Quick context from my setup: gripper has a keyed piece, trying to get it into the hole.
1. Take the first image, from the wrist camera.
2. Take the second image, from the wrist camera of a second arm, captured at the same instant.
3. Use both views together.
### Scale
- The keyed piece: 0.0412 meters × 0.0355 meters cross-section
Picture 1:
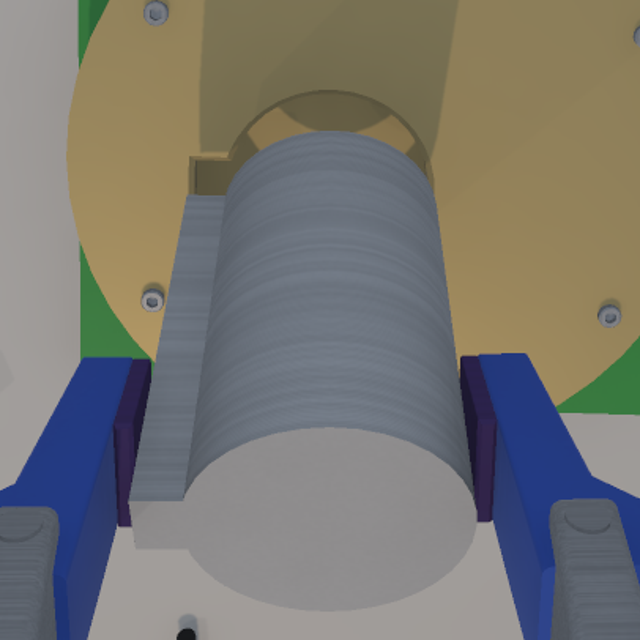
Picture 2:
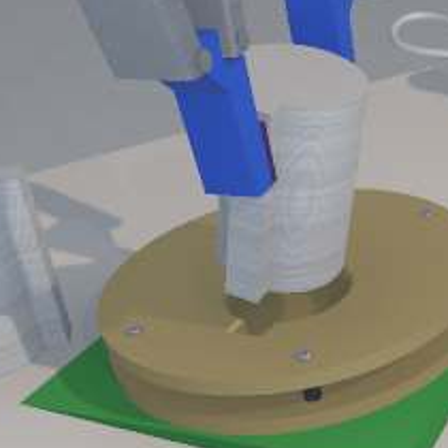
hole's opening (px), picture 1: (328,192)
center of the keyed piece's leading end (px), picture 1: (330,217)
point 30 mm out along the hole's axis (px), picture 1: (332,267)
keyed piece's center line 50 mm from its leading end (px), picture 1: (328,479)
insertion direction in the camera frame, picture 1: [-0.03, -0.25, 0.97]
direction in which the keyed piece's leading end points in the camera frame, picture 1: [-0.01, -0.52, 0.85]
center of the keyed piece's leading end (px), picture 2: (281,254)
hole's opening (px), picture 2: (288,288)
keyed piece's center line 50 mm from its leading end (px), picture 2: (296,97)
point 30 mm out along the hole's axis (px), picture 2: (268,195)
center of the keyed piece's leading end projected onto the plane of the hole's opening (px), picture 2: (289,288)
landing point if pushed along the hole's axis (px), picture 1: (328,192)

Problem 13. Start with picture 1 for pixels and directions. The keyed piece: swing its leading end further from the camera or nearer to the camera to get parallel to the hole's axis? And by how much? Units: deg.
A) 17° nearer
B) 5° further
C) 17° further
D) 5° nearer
C

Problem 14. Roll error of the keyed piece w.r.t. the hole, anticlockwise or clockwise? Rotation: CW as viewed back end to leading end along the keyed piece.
anticlockwise

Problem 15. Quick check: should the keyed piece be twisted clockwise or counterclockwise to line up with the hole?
clockwise

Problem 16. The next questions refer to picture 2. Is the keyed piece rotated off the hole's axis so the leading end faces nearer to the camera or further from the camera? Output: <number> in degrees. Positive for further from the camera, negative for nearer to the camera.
11

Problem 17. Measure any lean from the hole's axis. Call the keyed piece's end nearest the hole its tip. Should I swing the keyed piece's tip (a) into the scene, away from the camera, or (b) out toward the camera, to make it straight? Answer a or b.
b
